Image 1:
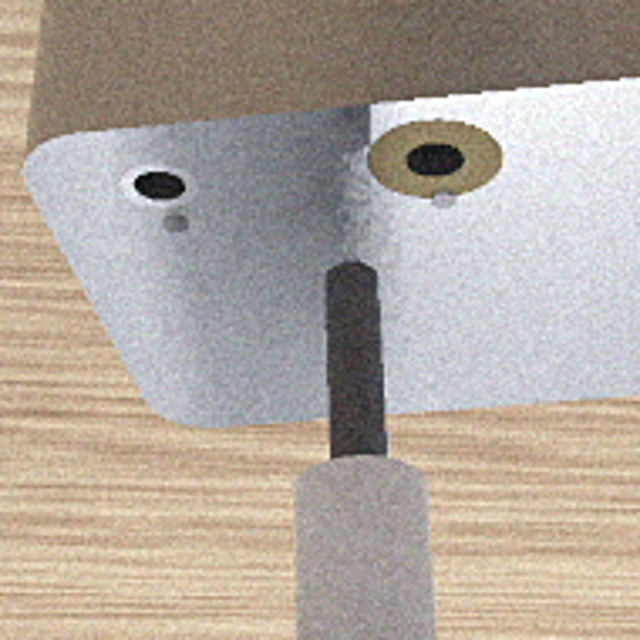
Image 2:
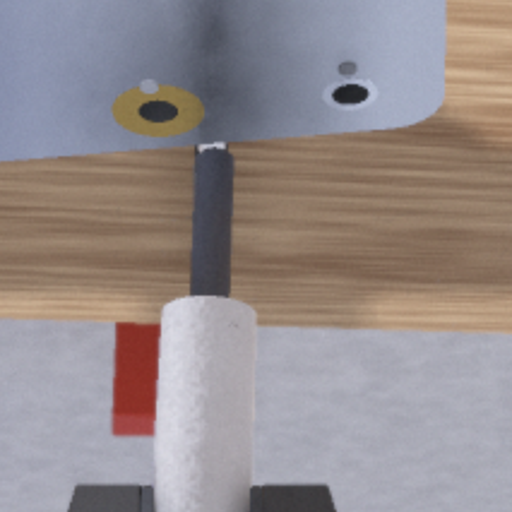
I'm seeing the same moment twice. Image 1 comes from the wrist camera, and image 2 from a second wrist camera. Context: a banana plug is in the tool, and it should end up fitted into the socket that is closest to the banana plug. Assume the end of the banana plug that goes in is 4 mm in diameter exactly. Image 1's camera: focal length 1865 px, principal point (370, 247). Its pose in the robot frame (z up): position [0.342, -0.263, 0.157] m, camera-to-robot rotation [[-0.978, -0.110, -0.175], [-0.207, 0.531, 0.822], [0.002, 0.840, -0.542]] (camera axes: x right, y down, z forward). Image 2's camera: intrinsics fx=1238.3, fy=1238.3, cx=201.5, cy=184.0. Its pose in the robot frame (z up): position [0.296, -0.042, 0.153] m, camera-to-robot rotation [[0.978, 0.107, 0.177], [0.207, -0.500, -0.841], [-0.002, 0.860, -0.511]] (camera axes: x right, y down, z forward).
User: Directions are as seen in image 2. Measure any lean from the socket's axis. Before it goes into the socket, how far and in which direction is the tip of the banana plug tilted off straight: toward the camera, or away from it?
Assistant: 2.7° toward the camera
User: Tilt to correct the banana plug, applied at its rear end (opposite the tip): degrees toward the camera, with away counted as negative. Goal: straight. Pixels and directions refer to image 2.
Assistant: 2.7°
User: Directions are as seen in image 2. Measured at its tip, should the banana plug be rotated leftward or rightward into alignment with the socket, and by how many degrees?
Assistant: Leftward, 2.1°
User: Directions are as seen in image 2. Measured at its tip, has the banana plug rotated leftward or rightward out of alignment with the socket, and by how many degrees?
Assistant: Rightward, 2.1°
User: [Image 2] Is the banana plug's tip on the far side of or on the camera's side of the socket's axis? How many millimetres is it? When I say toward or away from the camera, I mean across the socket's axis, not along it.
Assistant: 3.5 mm to the camera's side
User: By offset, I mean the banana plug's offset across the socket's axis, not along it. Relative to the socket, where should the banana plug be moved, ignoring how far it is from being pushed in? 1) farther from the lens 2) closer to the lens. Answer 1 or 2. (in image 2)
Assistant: 1
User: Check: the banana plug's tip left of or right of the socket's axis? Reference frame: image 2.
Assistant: Right
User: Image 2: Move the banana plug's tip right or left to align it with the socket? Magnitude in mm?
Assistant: 6.2 mm left
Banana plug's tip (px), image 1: (351, 271)
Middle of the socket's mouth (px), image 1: (434, 159)
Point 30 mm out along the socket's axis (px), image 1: (444, 532)
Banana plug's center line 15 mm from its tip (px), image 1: (358, 449)
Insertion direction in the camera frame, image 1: [0.00, -0.84, 0.54]
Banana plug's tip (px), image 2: (215, 153)
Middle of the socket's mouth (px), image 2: (158, 111)
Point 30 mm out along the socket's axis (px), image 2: (151, 366)
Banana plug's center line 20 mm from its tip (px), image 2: (208, 333)
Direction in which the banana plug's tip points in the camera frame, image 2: [0.04, -0.88, 0.47]
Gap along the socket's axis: 7.6 mm
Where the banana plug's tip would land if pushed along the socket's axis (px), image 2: (215, 93)
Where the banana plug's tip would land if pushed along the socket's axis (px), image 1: (351, 186)
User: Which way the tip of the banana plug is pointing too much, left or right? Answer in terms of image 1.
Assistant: It points too much to the left.
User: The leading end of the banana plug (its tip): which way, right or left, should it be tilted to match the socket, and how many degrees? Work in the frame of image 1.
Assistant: Right, 2.2°
